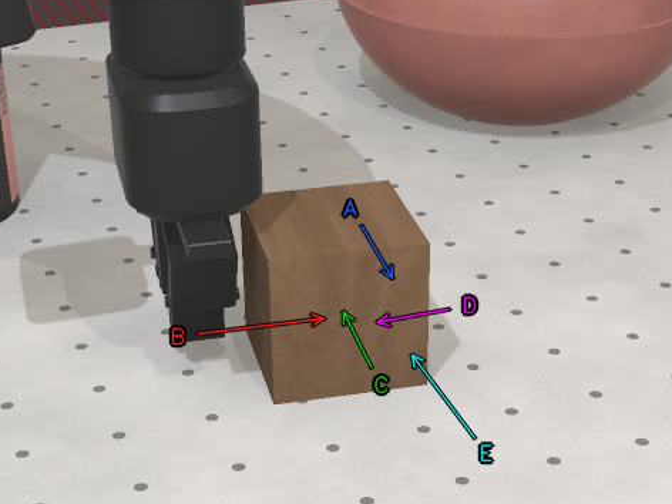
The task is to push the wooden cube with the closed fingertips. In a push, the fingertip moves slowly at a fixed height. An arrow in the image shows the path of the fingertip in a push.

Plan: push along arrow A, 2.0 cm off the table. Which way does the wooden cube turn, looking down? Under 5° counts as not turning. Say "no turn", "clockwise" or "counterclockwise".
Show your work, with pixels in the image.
The push goes from [361, 225] to [392, 277].
In the image, it goes mostly down.
The center of mass is at [332, 289]. Projected to the push's height, it's at [332, 309].
The push's line passes right of the center of mass.
Pushing down, right of the center of mass, turns it clockwise.
Answer: clockwise
